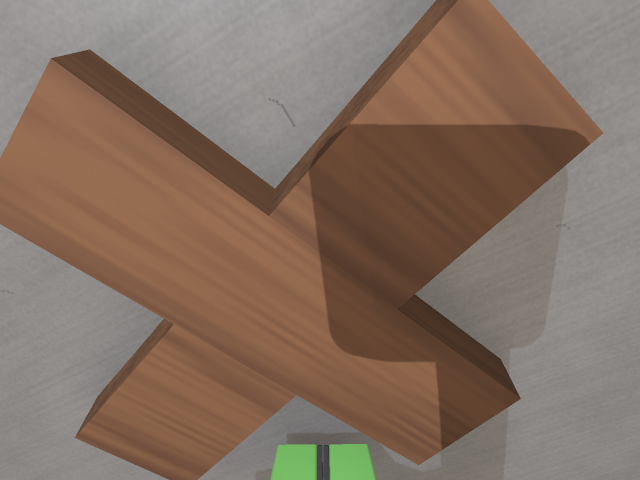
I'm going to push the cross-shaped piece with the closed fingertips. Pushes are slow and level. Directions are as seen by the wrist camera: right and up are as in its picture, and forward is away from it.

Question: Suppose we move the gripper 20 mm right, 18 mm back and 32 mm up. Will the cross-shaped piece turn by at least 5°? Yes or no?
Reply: Yes
